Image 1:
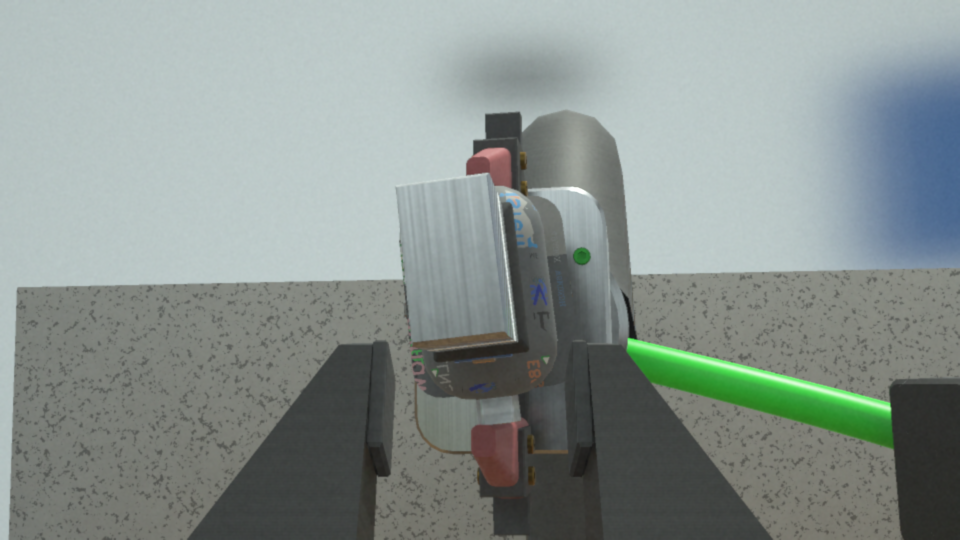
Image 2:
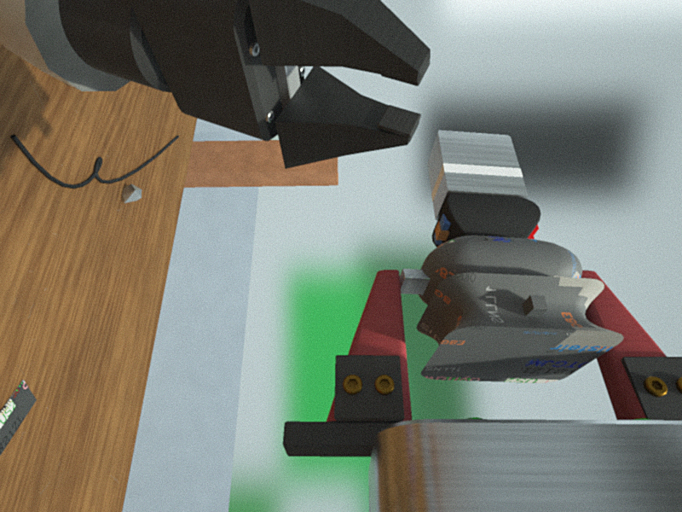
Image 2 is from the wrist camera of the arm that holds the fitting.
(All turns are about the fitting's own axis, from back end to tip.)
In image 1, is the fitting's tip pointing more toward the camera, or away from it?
Toward
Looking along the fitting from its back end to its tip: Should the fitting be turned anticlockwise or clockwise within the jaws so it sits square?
Anticlockwise
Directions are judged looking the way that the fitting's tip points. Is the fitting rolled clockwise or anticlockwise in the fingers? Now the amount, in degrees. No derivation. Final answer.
5° clockwise
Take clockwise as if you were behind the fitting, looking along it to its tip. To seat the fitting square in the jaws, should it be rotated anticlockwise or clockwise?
Anticlockwise
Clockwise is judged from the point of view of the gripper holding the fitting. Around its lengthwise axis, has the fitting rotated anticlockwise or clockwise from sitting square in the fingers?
Clockwise
